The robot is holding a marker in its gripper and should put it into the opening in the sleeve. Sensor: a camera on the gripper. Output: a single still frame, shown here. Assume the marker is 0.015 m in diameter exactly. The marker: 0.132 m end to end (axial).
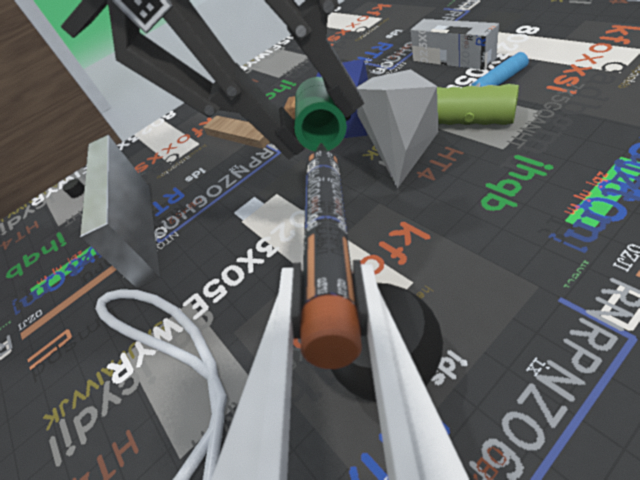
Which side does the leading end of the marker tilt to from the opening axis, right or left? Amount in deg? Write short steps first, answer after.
Leading end at (321, 144)
50 mm back along its center line: (323, 191)
If it were straight, that would be at (327, 194)
The difference has a component of 3.3 px left
At about 2.41 px/mm, that's 3.3 / 2.41 = 1.4 mm
Its tail end leans asin(1.4 / 50) = 2° that way, so its leading end points right
Answer: Right, 2°
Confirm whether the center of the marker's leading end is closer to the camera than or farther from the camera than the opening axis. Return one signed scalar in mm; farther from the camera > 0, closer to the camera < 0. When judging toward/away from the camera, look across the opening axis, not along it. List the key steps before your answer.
Leading end at (321, 144), opening at (320, 128)
Gap along the axis ≈ 7.7 mm
Pushed straight in, it lands at (320, 138)
Its miss has a component of 10.2 px farther from the camera
Scale that way ≈ 1.82 px/mm
Offset = 10.2 / 1.82 = 5.6 mm
Answer: +5.6
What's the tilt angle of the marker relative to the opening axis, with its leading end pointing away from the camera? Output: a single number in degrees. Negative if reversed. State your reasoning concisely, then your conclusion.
If it were straight, the marker would be seen about 24° from end-on
It's seen about 22° from end-on
Its tail end leans 24 - 22 = 2° closer to the camera, so its leading end points farther from the camera
Answer: +2
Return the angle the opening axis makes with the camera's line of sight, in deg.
22°
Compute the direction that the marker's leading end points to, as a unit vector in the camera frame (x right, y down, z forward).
[-0.02, -0.58, 0.81]
